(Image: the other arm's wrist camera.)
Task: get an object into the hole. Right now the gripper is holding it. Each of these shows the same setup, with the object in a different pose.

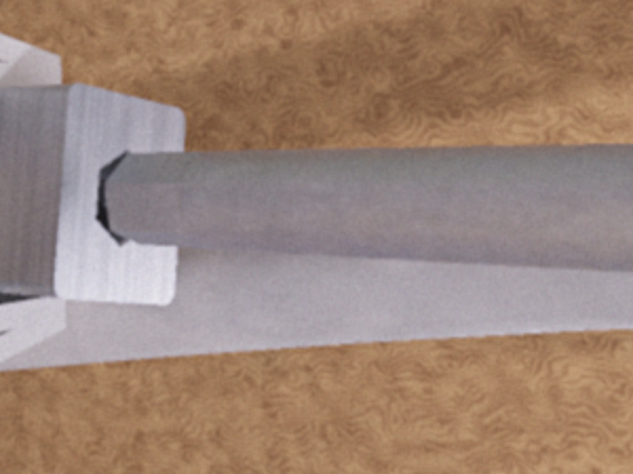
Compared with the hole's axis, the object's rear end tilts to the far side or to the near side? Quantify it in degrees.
Near side, 2.2°

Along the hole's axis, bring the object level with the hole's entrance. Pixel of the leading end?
(95,197)

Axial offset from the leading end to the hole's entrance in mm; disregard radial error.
4.3 mm

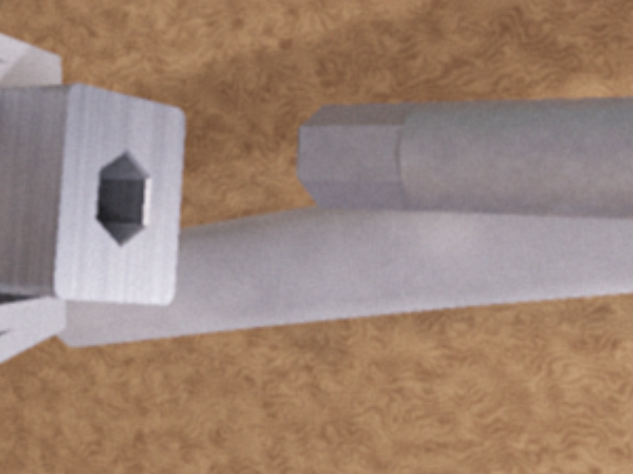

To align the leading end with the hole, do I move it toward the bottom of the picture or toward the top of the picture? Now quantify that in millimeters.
Down, 4.4 mm

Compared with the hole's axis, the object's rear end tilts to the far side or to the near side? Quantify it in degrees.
Far side, 0.8°

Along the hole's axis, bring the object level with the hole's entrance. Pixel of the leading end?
(111,156)

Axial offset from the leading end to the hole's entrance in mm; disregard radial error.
23.5 mm

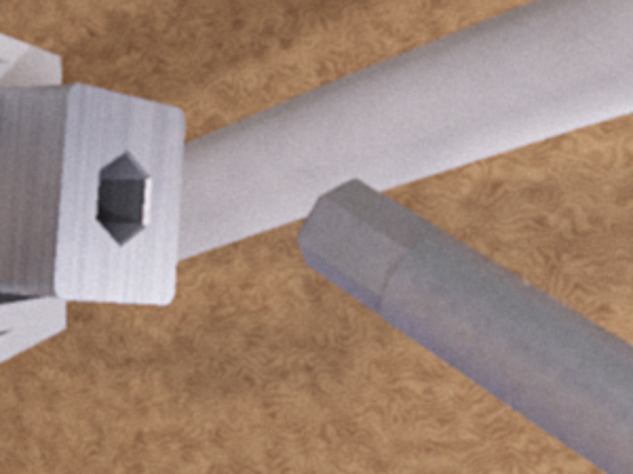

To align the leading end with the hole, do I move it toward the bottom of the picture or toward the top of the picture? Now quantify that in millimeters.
Up, 1.3 mm

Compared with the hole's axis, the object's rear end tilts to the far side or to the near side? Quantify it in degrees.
Near side, 1.3°

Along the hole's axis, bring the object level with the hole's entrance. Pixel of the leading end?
(128,210)

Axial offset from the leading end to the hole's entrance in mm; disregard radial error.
22.9 mm

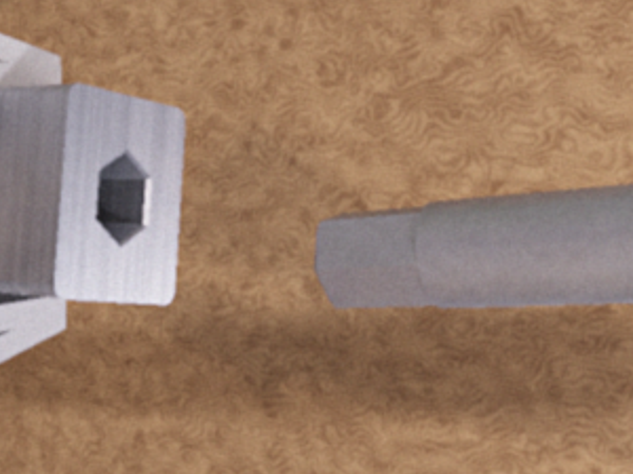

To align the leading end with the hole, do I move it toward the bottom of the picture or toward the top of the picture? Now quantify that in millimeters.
Up, 5.1 mm

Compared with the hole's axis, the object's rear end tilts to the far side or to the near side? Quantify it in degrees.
Far side, 0.7°

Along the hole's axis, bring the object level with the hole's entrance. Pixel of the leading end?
(136,247)

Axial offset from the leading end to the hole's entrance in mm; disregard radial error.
22.9 mm

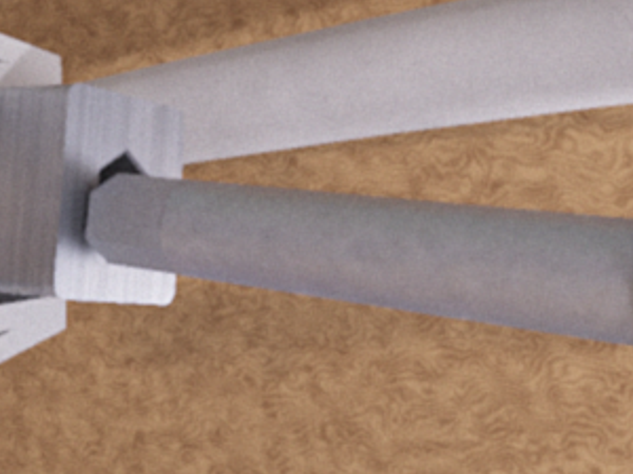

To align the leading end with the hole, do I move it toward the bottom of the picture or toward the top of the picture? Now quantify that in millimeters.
Up, 2.1 mm

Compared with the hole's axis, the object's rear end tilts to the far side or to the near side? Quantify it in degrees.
Near side, 0.2°

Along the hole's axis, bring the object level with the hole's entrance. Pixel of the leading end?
(103,217)

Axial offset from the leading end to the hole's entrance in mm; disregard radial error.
0.7 mm

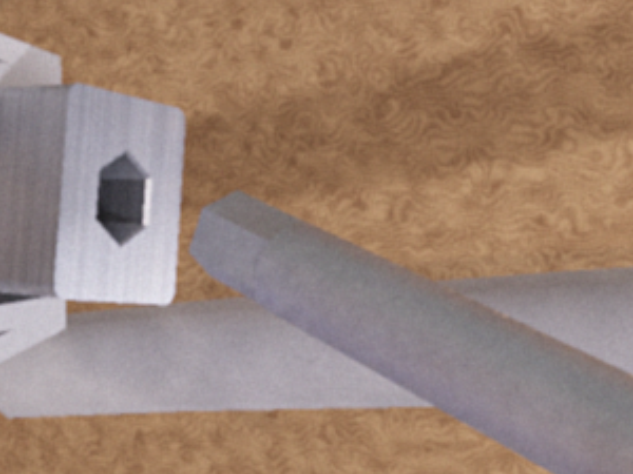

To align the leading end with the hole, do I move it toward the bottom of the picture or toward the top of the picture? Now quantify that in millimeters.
Up, 3.0 mm

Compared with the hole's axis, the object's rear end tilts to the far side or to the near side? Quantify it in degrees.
Near side, 11.6°

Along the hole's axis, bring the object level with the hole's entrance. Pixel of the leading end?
(147,227)

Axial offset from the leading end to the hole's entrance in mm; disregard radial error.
9.2 mm
